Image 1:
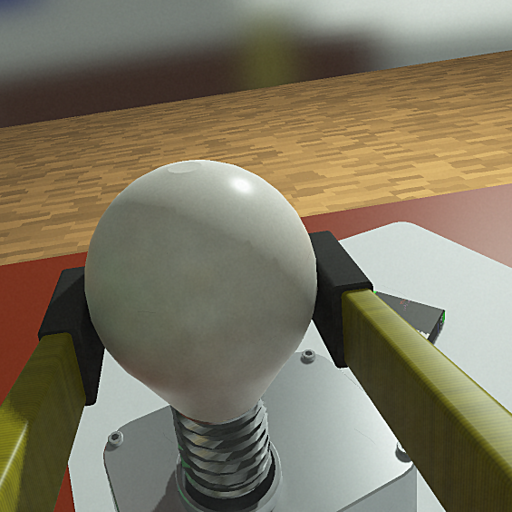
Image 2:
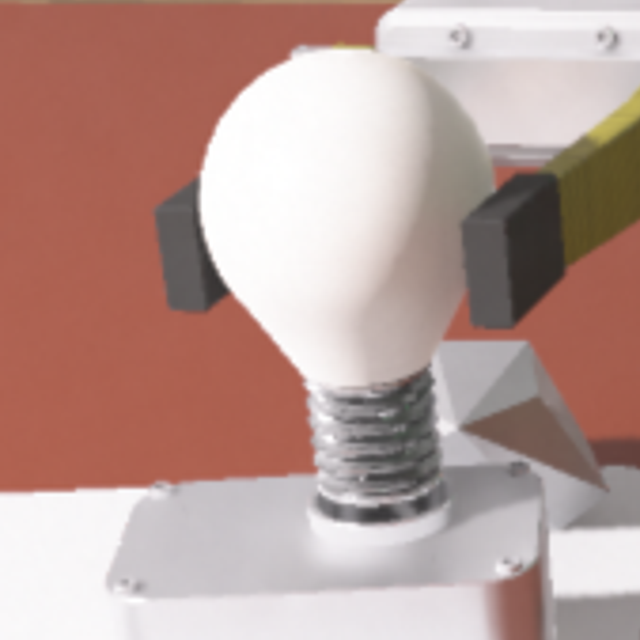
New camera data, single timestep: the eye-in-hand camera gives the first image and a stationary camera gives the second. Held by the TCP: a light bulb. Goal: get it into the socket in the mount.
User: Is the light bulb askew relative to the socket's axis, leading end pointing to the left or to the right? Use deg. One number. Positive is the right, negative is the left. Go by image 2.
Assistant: 0
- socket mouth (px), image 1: [227, 465]
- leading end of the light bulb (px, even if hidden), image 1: [226, 458]
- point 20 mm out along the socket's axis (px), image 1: [219, 408]
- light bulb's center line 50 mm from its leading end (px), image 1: [204, 304]
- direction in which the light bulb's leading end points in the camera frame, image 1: [0.14, 0.95, 0.28]
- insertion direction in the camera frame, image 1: [0.14, 0.95, 0.29]
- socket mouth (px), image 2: [382, 494]
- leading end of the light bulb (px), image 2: [381, 481]
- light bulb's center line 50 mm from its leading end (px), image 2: [353, 244]
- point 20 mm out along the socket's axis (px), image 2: [372, 402]
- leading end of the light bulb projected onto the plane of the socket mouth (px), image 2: [382, 494]
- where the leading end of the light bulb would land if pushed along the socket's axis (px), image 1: [227, 465]
